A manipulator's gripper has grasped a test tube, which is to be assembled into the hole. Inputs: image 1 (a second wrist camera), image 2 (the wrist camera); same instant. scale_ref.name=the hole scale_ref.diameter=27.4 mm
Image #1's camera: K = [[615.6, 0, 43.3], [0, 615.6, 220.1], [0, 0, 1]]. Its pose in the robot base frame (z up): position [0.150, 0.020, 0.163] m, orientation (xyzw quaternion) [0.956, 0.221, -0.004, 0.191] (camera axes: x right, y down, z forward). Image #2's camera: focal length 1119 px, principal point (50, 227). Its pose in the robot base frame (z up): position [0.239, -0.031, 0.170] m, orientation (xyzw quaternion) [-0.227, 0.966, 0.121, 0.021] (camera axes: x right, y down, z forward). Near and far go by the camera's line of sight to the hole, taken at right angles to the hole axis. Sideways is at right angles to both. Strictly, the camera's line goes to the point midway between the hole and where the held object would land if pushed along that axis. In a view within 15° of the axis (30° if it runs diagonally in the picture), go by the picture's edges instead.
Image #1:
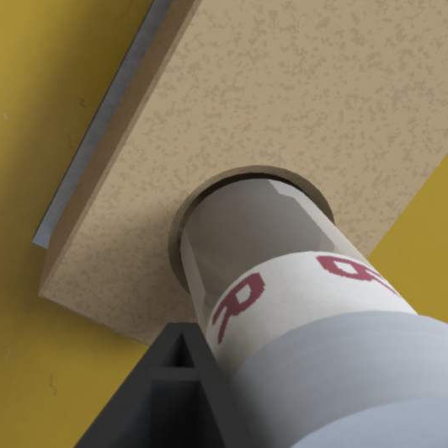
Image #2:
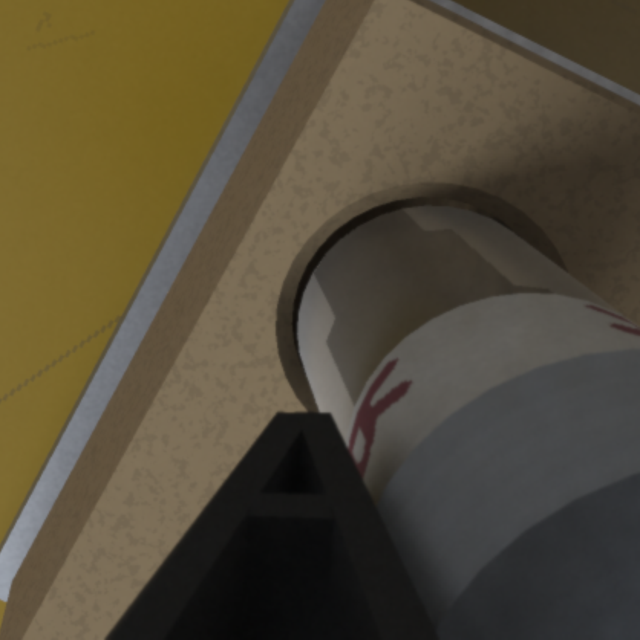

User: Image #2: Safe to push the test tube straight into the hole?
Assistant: Yes. It's lined up and straight, so push it straight in.
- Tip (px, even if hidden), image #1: (250, 243)
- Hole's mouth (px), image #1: (250, 243)
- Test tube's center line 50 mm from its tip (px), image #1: (344, 413)
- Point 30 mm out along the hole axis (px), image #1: (294, 324)
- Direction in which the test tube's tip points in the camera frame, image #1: [0.09, -0.36, 0.93]
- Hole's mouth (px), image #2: (423, 325)
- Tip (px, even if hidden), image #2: (423, 325)
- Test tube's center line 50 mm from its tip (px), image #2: (599, 565)
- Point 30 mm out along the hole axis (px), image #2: (506, 438)
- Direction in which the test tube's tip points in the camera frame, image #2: [0.10, -0.22, 0.97]
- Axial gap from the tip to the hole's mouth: 0.2 mm
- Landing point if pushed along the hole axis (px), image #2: (423, 325)
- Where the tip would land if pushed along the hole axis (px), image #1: (250, 243)
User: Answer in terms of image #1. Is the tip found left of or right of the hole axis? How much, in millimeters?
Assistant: 0.0 mm
